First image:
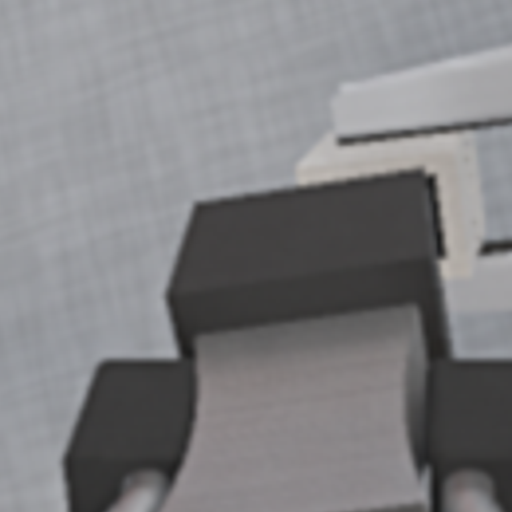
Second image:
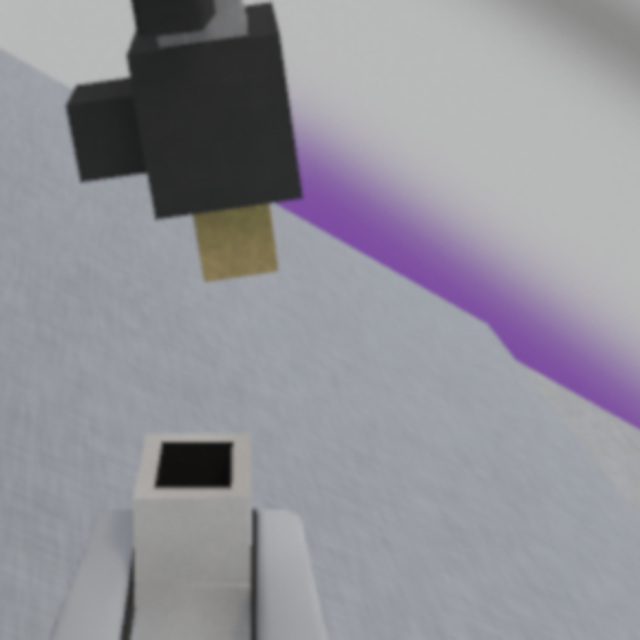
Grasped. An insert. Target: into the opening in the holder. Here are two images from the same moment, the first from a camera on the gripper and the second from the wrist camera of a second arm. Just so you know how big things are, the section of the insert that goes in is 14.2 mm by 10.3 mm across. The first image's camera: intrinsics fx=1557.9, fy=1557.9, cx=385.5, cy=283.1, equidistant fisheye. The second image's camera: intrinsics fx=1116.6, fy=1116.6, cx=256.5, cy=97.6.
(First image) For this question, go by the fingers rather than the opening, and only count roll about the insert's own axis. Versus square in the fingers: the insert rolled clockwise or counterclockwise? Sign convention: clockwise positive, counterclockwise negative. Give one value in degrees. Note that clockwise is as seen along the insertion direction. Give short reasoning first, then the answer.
Across its tip, its midline runs from [265, 242] to [394, 223]
Square in the fingers, that would run from [264, 233] to [395, 232]
So it's rolled about 9° counterclockwise
=> -9
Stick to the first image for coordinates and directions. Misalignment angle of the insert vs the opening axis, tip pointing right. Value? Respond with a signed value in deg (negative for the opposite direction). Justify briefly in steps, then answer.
Tip at [329, 232]
50 mm back along its center line: [308, 482]
If it were straight, that would be at [210, 404]
The difference has a component of 92.8 px right
At about 13.29 px/mm, that's 92.8 / 13.29 = 7.0 mm
Its back end leans asin(7.0 / 50) = 8° that way, so its tip points left
=> -8
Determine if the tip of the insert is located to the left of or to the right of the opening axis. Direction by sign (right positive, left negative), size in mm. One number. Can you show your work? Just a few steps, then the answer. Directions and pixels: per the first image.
Tip at [329, 232], opening at [382, 222]
Gap along the axis ≈ 30.8 mm
Pushed straight in, it lands at [373, 169]
Its miss has a component of 9.0 px left
Scale that way ≈ 8.08 px/mm
Offset = 9.0 / 8.08 = 1.1 mm
=> -1.1
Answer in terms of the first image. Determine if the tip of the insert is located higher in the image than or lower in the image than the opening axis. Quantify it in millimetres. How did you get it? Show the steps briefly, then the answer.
Tip at [329, 232], opening at [382, 222]
Gap along the axis ≈ 30.8 mm
Pushed straight in, it lands at [373, 169]
Its miss has a component of 52.1 px toward the top of the picture
Scale that way ≈ 7.94 px/mm
Offset = 52.1 / 7.94 = 6.6 mm
=> higher, 6.6 mm
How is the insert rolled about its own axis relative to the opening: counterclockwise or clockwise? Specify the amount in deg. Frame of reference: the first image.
counterclockwise, 1°
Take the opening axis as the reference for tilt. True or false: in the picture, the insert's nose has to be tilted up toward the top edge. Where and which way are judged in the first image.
False
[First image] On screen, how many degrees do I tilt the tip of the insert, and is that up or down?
7°, down
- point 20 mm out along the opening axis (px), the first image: [357, 266]
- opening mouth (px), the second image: [195, 464]
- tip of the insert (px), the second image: [240, 257]
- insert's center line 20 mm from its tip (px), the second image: [219, 122]
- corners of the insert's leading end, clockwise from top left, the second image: [206, 243], [272, 234], [277, 271], [205, 282]
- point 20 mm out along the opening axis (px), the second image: [194, 331]
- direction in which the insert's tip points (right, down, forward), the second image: [0.14, 0.95, 0.26]
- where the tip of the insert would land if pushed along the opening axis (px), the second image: [241, 463]
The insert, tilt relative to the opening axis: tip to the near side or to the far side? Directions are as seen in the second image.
far side
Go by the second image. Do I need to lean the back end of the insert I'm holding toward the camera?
No.
